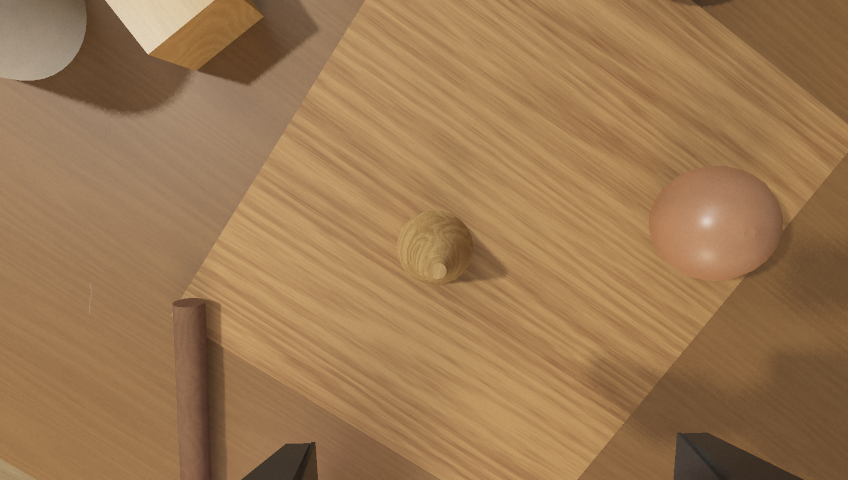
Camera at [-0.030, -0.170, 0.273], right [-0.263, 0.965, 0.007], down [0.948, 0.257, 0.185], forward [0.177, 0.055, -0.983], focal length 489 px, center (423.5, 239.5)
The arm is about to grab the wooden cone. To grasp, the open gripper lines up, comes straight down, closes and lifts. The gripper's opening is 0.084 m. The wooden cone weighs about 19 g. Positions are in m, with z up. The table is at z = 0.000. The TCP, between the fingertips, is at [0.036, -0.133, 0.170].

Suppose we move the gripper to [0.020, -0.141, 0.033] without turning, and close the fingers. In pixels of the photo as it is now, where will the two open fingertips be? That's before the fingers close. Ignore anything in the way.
[365, 262] and [532, 258]

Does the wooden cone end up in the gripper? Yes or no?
Yes

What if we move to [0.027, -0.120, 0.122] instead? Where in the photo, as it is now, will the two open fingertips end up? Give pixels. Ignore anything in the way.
[392, 361] and [647, 354]

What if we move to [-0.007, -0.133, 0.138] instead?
[374, 267] and [670, 259]
